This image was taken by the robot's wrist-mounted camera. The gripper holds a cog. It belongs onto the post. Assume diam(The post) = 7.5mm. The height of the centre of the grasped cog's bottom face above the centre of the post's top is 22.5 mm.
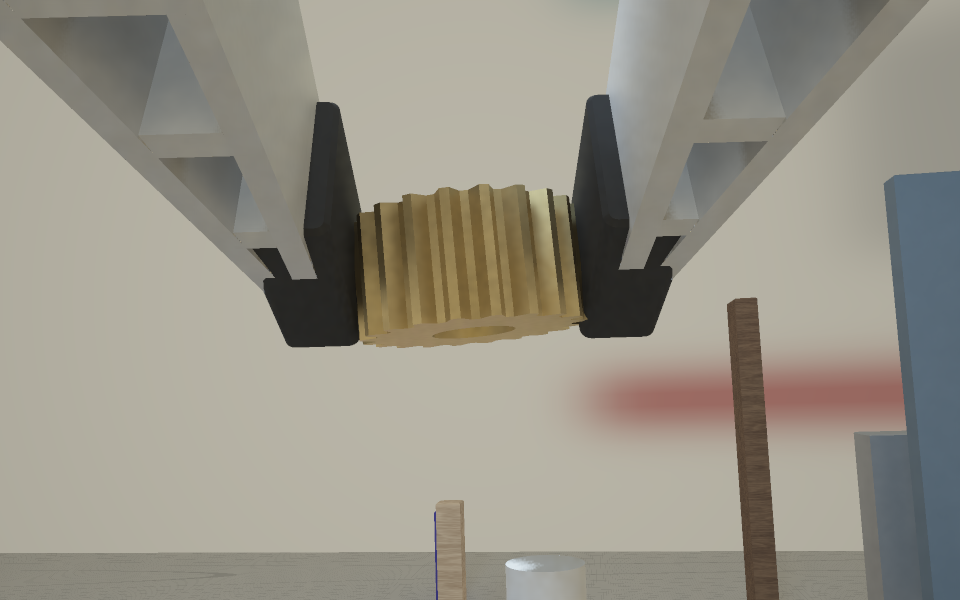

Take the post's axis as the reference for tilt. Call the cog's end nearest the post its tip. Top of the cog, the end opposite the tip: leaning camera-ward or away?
Away
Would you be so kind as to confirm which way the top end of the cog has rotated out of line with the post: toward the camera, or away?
Away
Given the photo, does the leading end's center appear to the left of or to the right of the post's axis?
left
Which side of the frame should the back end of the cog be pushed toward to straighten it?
Right
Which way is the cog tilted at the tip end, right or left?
Right
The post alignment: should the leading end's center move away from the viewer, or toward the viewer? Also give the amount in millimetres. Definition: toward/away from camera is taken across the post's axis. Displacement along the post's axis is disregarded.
5.5 mm toward
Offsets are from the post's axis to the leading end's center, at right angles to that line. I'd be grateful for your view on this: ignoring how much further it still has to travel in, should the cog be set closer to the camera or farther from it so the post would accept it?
closer
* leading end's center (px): (474, 332)
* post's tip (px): (545, 563)
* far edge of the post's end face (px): (543, 554)
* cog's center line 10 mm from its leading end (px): (465, 240)
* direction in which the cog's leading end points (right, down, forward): [0.10, 0.98, -0.16]
